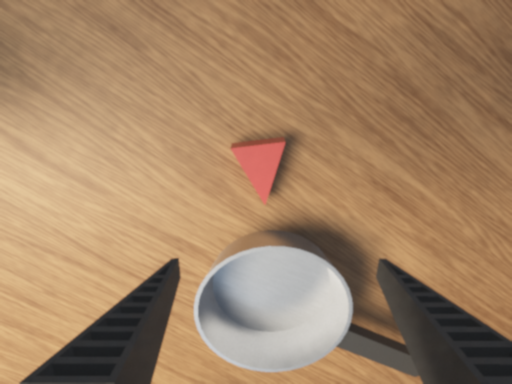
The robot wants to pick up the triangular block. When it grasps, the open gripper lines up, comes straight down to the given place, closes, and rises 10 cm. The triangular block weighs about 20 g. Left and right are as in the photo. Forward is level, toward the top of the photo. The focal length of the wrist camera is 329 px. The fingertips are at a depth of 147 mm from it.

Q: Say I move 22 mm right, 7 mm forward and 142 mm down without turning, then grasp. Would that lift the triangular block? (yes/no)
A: no

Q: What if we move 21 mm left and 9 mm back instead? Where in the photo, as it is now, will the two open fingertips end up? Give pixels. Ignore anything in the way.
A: (135, 284) and (328, 284)

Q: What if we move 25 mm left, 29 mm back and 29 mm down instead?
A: (151, 281) and (308, 282)
